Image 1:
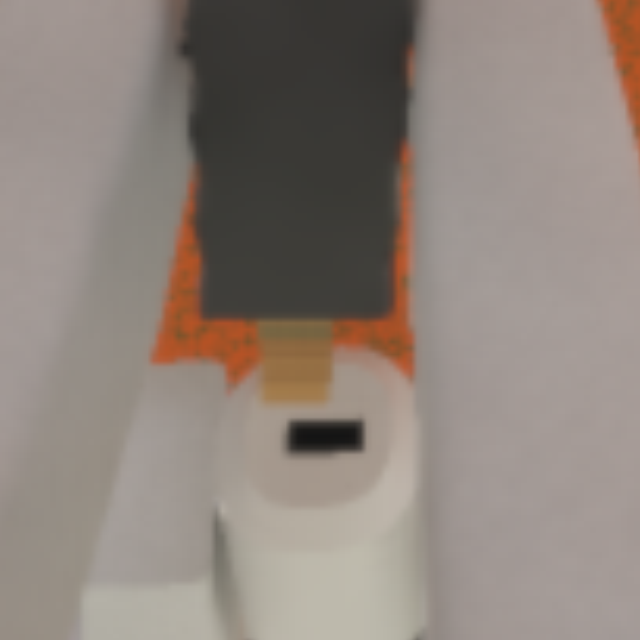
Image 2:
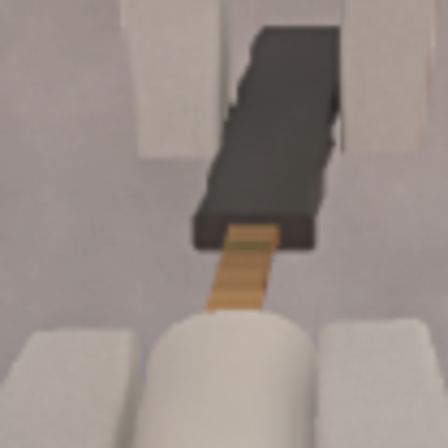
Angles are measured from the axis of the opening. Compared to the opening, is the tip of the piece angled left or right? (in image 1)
Left.

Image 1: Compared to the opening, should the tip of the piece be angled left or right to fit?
Right.

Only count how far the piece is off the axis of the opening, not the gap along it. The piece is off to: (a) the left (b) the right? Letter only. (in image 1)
a
